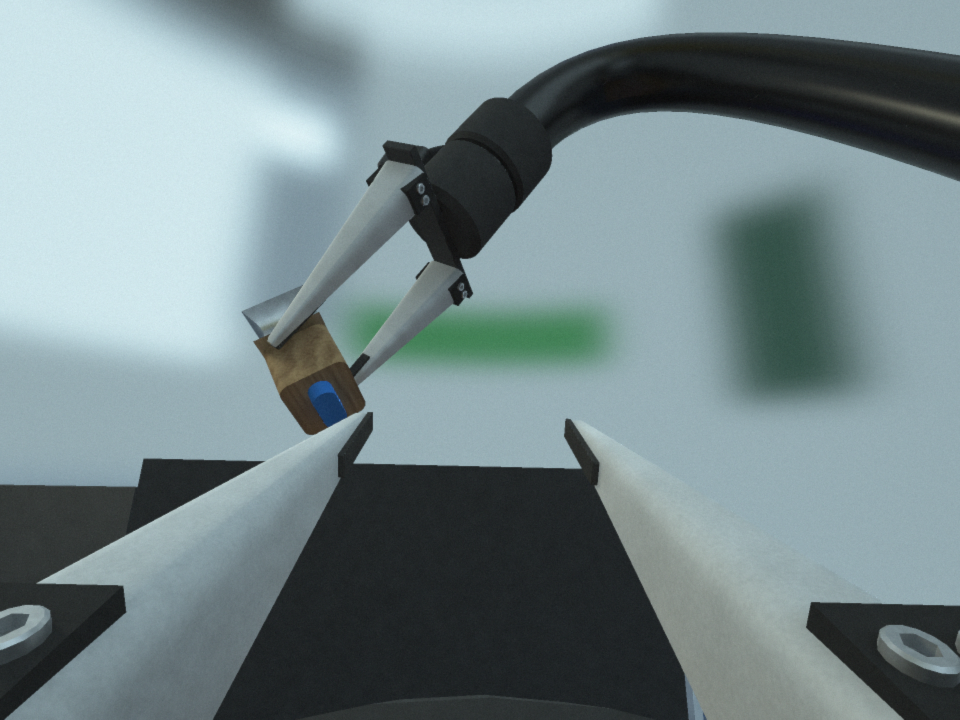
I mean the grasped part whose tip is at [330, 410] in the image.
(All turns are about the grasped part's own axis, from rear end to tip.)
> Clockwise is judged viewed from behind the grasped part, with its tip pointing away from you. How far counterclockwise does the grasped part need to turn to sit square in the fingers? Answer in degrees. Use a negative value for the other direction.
-10
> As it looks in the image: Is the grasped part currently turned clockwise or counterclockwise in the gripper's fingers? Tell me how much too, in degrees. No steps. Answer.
clockwise, 10 degrees
